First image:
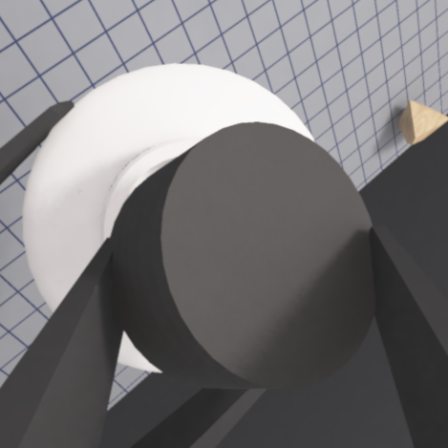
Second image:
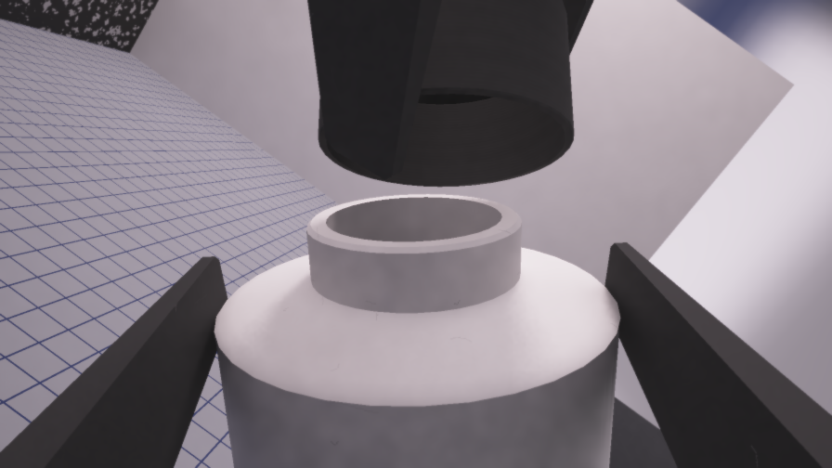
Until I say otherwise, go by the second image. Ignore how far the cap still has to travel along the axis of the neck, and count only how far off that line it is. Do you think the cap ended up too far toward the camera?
Yes
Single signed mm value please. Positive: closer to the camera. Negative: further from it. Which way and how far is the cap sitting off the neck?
2.6
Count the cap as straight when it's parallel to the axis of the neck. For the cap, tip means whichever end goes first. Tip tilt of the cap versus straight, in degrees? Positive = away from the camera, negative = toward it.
-29°
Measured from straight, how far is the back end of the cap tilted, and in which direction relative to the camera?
29°, away from the camera
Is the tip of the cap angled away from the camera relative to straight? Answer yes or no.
no
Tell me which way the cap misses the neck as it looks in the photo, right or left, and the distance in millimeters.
Right, 6.1 millimeters
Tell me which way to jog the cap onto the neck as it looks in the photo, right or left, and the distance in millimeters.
Left, 6.1 millimeters
